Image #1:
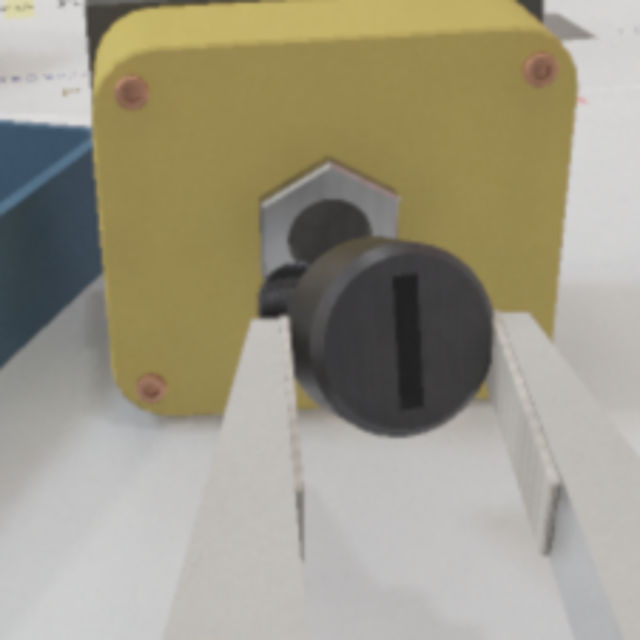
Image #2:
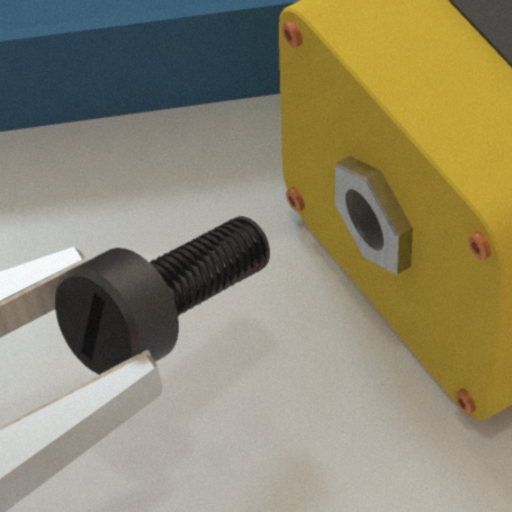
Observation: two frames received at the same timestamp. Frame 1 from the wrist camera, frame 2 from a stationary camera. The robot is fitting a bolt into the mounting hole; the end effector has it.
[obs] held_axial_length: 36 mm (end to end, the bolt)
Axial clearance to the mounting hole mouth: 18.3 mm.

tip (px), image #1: [294, 301]
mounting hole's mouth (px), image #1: [330, 238]
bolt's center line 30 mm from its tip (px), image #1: [386, 334]
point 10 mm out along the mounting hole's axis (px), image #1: [340, 268]
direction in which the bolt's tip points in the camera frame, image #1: [-0.22, -0.17, 0.96]
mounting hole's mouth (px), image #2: [364, 219]
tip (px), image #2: [249, 242]
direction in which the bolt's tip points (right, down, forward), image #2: [0.66, -0.42, 0.63]
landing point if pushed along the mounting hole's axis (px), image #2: [341, 194]
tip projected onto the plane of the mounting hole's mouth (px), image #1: [279, 243]
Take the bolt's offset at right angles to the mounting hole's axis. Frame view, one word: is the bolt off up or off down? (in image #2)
up
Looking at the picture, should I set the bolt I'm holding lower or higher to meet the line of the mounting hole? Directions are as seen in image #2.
lower
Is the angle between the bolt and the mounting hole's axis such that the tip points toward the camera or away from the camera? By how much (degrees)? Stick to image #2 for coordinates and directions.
away, 21°
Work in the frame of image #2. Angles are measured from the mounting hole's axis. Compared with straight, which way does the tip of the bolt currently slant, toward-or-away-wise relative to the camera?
Away from the camera
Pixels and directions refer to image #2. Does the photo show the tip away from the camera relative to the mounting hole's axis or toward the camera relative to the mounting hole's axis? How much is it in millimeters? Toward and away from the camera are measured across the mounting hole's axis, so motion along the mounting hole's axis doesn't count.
away, 3.9 mm
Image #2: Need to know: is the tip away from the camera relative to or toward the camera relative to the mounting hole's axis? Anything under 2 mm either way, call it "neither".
away
